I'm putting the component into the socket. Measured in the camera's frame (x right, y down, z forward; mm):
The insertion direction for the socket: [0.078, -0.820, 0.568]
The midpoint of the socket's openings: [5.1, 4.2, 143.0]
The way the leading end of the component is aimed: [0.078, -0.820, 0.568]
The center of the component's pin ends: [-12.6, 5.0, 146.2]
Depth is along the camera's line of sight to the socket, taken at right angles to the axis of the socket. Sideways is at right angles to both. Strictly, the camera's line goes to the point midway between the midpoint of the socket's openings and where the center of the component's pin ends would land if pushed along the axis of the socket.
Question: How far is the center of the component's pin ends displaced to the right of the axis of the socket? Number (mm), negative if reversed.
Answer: -17
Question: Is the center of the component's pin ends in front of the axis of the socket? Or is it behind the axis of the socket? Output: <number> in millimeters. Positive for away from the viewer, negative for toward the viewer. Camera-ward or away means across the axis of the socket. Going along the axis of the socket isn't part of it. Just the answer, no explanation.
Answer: +5
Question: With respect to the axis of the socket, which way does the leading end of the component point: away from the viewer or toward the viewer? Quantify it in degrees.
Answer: 0 degrees
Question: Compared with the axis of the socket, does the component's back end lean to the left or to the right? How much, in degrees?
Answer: 0 degrees
